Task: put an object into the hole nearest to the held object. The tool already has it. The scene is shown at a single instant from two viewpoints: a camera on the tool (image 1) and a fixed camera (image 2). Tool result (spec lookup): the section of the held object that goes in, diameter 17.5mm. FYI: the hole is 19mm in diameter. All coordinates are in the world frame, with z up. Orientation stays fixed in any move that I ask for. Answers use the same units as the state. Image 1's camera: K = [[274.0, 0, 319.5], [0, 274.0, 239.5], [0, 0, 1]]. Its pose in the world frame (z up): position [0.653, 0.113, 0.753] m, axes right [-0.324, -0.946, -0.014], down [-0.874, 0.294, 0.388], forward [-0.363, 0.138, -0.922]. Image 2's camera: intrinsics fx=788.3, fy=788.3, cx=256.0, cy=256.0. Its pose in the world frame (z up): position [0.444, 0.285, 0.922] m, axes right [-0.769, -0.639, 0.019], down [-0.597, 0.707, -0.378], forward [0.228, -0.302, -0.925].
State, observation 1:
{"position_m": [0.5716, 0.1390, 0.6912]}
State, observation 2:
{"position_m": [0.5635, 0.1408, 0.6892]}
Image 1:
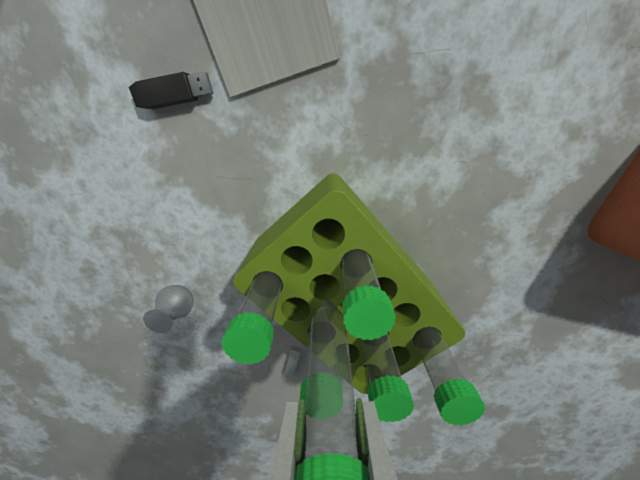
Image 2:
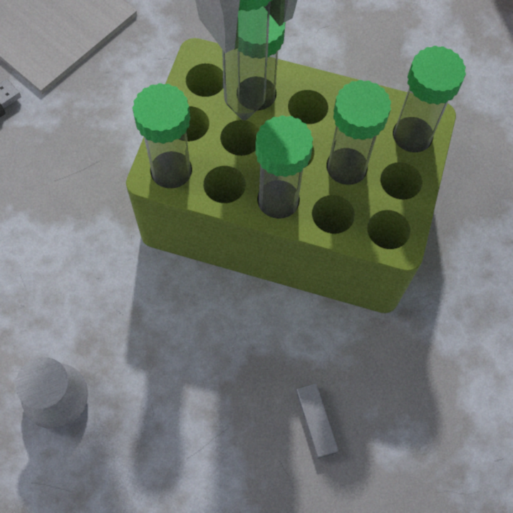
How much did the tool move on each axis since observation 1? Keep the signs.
[-0.0081, 0.0018, -0.0020]
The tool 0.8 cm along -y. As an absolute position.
[0.5635, 0.1328, 0.6892]
